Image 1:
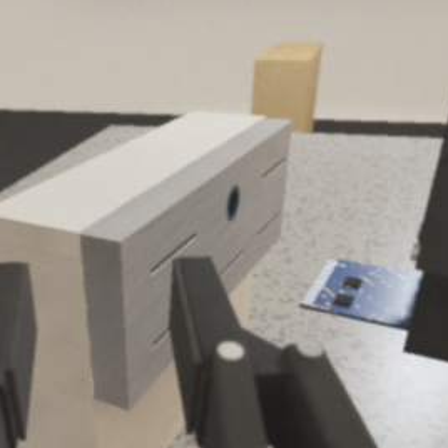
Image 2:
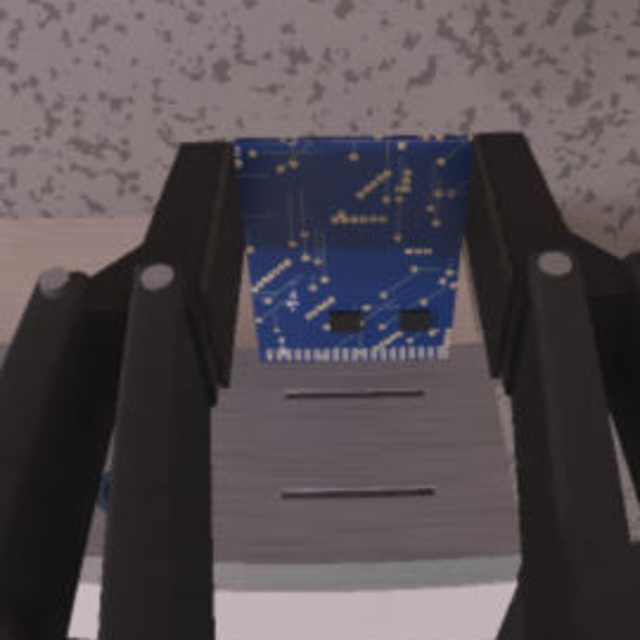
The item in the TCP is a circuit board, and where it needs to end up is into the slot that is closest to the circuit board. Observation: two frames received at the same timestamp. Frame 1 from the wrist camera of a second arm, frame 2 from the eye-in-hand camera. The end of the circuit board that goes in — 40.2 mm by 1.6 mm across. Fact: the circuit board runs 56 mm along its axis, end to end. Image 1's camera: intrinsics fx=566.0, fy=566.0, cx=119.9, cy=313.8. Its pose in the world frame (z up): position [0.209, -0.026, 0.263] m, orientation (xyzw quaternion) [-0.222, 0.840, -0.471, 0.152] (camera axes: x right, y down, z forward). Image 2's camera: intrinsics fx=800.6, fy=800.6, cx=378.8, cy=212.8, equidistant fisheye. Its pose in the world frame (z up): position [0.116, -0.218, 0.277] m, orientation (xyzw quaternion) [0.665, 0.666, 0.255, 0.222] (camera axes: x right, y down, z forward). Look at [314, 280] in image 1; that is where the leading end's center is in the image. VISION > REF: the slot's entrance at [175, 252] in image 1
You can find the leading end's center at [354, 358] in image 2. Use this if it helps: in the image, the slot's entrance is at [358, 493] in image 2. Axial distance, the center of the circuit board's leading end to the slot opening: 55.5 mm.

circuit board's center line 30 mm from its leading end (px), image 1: [404, 298]
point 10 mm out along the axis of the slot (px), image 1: [198, 256]
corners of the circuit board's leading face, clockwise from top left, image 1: [328, 257], [327, 261], [298, 307], [298, 303]
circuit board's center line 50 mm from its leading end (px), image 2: [353, 167]
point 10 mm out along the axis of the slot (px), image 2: [358, 473]
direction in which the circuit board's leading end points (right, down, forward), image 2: [-0.02, 0.77, 0.63]
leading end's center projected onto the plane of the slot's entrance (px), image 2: [355, 490]
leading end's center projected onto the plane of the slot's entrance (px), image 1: [176, 253]
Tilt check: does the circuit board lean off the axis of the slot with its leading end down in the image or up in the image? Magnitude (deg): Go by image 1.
0°
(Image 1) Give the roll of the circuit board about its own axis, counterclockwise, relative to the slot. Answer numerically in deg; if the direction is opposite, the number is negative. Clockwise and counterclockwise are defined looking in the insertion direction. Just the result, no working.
0
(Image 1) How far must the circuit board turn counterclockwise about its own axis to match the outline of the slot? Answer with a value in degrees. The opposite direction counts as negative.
0
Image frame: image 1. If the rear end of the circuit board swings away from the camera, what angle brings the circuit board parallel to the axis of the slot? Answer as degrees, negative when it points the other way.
0
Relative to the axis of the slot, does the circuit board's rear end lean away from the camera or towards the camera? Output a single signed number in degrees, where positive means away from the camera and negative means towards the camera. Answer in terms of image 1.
0
